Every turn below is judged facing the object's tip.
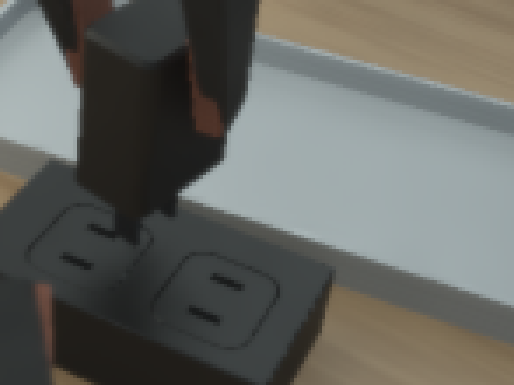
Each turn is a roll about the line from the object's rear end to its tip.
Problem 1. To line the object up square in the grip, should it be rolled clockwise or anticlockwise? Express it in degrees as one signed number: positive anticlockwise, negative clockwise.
-14
